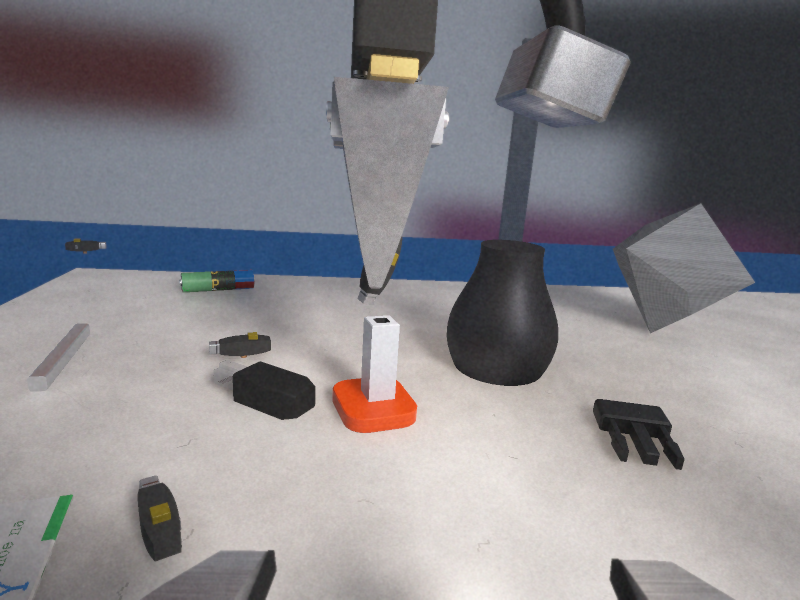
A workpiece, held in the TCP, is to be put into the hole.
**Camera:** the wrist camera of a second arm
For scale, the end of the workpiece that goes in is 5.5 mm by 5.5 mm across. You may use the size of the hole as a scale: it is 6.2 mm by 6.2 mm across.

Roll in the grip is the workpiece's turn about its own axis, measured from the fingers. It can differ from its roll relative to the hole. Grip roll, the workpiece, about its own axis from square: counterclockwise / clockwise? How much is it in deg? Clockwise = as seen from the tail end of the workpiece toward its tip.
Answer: Hard to tell from this view: probably between 11.0 deg counterclockwise and 46.0 deg counterclockwise. I'd look again from closer, or from another side.
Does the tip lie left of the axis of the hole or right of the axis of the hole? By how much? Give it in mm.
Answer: left, 7.3 mm
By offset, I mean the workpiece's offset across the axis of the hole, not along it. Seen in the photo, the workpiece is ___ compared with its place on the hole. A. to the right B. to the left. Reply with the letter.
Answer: B
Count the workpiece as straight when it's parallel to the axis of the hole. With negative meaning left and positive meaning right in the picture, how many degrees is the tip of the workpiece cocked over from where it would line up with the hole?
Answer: -18.1°
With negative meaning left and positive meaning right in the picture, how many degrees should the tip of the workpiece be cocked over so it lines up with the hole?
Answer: 18.1°
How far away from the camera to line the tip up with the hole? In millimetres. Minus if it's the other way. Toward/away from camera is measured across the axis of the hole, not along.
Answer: 3.4
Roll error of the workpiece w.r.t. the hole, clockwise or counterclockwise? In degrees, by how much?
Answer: Can't tell exactly from this view: probably between 3.0 deg clockwise and 33.0 deg counterclockwise. I'd look again from closer, or from another side.
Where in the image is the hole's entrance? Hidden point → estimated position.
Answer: (381, 320)
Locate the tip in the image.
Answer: (365, 301)
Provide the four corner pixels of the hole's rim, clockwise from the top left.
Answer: (372, 318), (386, 317), (390, 322), (376, 323)
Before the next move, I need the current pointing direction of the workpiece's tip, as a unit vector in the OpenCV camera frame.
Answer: [-0.37, 0.89, 0.28]
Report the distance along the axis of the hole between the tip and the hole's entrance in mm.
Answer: 9.0 mm
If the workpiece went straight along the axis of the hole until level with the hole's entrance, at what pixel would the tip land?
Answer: (364, 322)
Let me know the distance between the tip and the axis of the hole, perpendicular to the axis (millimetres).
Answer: 8.0 mm
